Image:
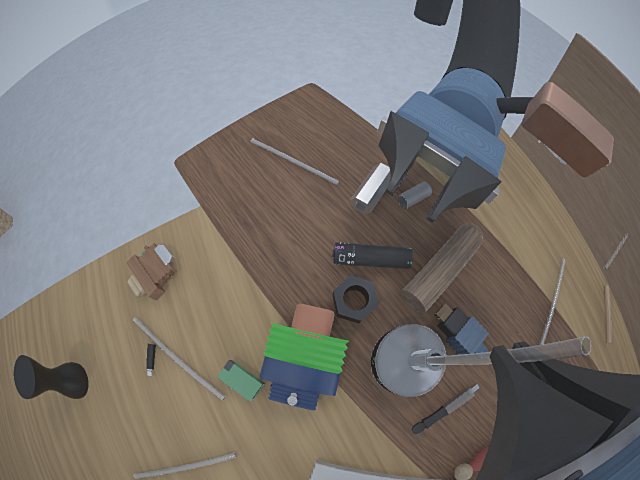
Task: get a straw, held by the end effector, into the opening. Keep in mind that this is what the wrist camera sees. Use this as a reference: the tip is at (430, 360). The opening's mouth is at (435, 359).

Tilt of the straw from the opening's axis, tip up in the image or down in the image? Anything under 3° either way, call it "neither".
neither

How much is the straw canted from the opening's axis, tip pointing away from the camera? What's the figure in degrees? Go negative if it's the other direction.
-1

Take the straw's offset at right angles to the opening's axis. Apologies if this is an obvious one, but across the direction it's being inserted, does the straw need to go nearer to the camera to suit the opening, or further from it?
further

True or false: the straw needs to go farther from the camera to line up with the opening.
True

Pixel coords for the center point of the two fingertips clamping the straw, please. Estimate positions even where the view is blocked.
(506, 347)

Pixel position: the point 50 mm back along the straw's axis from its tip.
(474, 359)

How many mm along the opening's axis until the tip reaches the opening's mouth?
0.9 mm

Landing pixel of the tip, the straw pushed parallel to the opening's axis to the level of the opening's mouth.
(430, 360)
